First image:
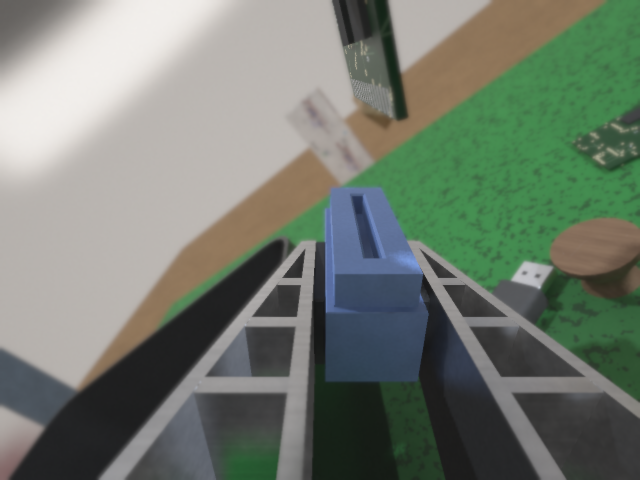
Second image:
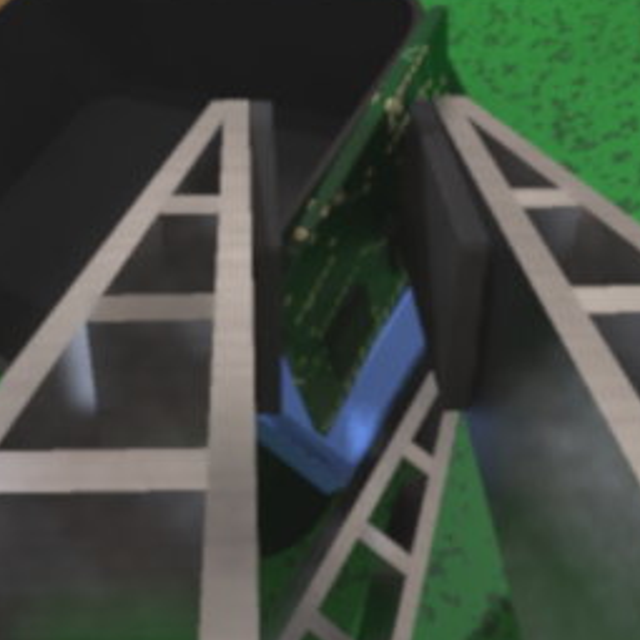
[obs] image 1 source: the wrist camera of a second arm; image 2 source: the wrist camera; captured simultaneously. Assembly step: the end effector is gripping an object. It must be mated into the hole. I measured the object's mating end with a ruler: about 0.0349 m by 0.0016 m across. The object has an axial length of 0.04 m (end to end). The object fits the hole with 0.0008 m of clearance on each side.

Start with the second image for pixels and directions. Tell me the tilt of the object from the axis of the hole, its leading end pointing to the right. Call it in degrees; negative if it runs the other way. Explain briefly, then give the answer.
Leading end at (386, 309)
30 mm back along its center line: (369, 189)
If it were straight, that would be at (453, 225)
The difference has a component of 76.8 px to the left
At about 10.0 px/mm, that's 76.8 / 10.0 = 7.7 mm
Its back end leans asin(7.7 / 30) = 15° that way, so its leading end points to the right
Answer: 15

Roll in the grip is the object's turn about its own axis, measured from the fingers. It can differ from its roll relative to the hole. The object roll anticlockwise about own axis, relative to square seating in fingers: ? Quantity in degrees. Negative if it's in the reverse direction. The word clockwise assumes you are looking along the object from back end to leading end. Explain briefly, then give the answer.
Across its leading end, its midline runs from (380, 306) to (392, 311)
Square in the fingers, that would run from (379, 309) to (392, 308)
So it's rolled about 33° clockwise
Answer: -33

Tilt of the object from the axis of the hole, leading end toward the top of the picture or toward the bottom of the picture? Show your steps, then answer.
Leading end at (386, 309)
30 mm back along its center line: (369, 189)
If it were straight, that would be at (453, 225)
The difference has a component of 39.0 px toward the top of the picture
At about 9.63 px/mm, that's 39.0 / 9.63 = 4.0 mm
Its back end leans asin(4.0 / 30) = 8° that way, so its leading end points toward the bottom of the picture
Answer: Down

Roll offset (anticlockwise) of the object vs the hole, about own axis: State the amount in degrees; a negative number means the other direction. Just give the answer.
4

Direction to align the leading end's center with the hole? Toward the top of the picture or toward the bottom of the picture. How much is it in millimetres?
Up, 8.9 mm

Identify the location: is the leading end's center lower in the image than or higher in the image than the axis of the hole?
Lower

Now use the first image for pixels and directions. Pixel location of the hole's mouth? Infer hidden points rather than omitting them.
(364, 218)

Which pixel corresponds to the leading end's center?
(374, 105)

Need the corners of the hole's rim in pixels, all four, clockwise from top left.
(351, 193), (363, 193), (382, 256), (365, 256)

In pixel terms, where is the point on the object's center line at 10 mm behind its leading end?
(360, 40)

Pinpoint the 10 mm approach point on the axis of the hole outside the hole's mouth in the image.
(366, 177)

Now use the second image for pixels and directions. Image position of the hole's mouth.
(391, 297)

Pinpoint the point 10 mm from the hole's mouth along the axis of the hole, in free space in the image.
(406, 278)

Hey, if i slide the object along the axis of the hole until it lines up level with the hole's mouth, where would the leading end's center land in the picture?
(349, 354)

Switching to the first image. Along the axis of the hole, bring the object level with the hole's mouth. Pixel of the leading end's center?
(366, 240)

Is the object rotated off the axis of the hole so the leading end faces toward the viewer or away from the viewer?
Away

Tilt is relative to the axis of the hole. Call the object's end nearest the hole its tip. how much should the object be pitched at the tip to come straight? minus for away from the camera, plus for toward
+5°

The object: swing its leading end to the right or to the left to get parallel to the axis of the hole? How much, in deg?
Left, 16°

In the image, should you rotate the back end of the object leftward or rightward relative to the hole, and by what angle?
Rightward, 16°
